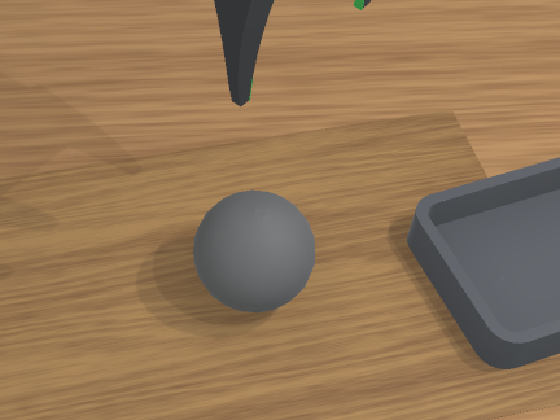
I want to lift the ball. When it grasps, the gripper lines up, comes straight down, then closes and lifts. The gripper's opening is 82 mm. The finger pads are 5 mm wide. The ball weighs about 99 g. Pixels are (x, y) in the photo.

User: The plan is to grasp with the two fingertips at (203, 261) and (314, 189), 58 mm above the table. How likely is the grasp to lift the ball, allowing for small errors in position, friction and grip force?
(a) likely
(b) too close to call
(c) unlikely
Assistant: c
